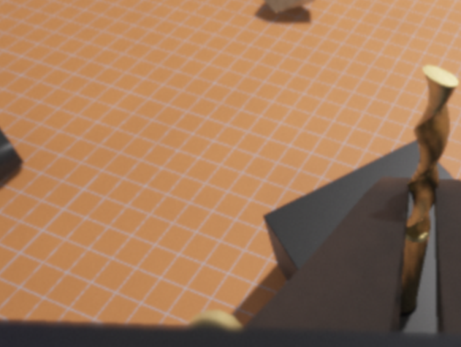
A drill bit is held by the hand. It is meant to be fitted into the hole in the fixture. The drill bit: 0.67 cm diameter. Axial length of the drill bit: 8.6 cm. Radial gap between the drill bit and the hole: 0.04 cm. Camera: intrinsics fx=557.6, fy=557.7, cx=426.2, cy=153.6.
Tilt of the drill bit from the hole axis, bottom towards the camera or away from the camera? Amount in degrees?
away, 1°
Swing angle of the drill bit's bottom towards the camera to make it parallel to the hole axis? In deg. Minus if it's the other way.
1
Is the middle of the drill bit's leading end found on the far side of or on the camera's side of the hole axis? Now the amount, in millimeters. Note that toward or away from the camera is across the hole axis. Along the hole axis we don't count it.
camera's side, 0.1 mm
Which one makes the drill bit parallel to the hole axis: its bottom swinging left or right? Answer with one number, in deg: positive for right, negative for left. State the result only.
2
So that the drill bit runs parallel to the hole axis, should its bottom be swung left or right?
right
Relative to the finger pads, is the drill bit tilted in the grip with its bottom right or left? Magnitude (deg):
left, 4°
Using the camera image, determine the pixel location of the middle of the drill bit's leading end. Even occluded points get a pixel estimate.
(404, 301)
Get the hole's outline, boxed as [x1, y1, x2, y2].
[389, 291, 416, 316]
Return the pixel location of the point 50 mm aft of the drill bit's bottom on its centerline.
(420, 200)
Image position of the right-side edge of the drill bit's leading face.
(414, 302)
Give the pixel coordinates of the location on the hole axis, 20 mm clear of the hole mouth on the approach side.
(405, 268)
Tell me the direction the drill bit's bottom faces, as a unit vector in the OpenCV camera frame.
[-0.10, 0.64, 0.76]
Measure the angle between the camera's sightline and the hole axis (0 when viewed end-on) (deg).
26°
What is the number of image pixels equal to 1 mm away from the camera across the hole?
3.3
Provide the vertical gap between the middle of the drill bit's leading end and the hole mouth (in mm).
1.4 mm
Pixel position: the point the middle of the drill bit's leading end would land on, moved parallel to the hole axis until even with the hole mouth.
(404, 304)
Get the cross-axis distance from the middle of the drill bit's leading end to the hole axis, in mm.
0.4 mm
